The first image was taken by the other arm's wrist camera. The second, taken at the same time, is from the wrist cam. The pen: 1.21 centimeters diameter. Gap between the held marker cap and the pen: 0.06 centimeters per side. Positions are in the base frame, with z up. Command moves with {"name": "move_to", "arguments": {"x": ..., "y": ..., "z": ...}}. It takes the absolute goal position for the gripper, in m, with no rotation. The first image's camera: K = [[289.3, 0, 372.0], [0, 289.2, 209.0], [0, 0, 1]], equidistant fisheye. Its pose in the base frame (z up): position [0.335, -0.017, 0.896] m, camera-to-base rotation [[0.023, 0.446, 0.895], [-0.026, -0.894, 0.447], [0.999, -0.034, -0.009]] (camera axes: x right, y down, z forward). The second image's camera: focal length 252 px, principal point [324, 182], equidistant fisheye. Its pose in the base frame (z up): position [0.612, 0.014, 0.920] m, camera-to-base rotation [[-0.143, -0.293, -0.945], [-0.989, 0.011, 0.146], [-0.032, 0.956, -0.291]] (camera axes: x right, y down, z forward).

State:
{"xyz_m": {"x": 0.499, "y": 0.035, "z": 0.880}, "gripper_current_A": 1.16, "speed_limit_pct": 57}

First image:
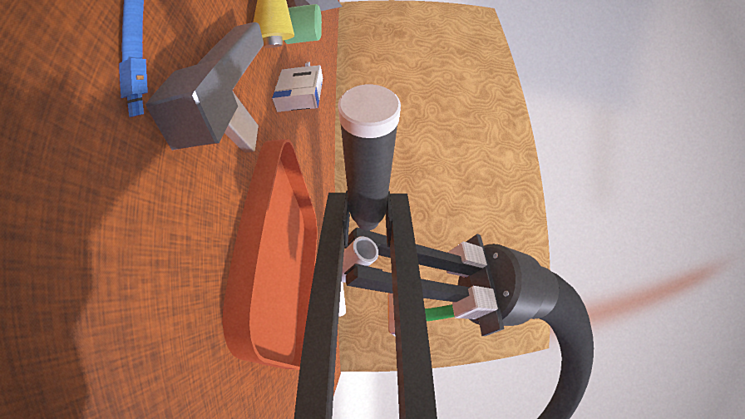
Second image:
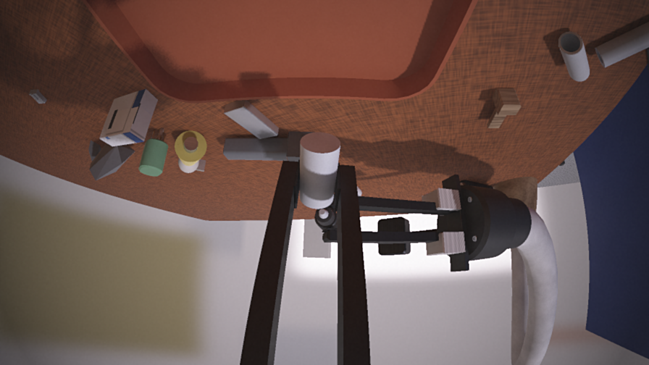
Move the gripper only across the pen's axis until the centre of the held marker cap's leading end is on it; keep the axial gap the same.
{"name": "move_to", "arguments": {"x": 0.499, "y": 0.037, "z": 0.881}}

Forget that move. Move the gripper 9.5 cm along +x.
{"name": "move_to", "arguments": {"x": 0.594, "y": 0.035, "z": 0.880}}

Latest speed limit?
57%
